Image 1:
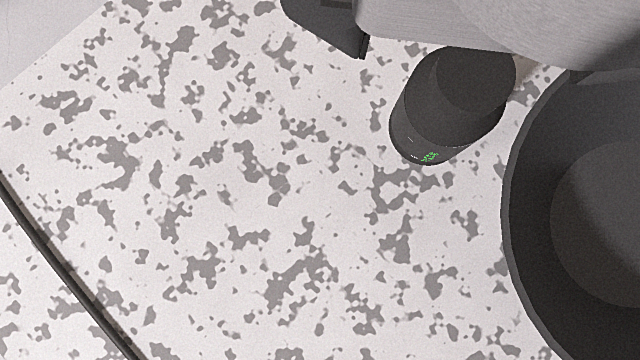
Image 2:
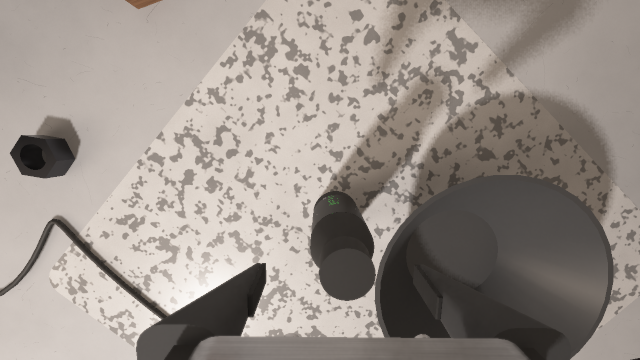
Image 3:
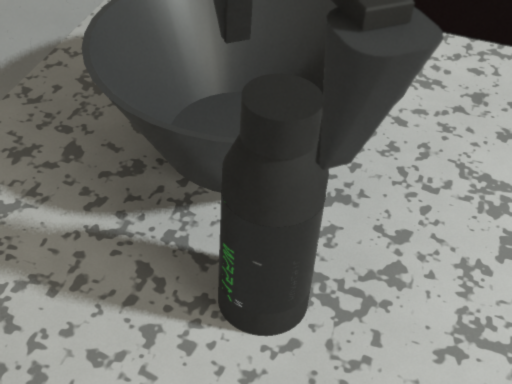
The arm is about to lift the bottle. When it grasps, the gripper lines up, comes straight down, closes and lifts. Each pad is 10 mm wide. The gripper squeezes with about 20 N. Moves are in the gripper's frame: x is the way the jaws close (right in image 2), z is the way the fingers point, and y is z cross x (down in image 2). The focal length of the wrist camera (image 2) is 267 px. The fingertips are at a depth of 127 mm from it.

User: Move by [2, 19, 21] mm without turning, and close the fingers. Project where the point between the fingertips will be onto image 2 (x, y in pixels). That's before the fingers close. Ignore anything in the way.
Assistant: [339, 285]

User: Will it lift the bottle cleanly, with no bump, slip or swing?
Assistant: No.

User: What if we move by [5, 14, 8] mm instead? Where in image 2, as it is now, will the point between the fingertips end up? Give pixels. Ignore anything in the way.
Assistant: [348, 289]

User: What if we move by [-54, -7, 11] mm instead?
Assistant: [234, 247]
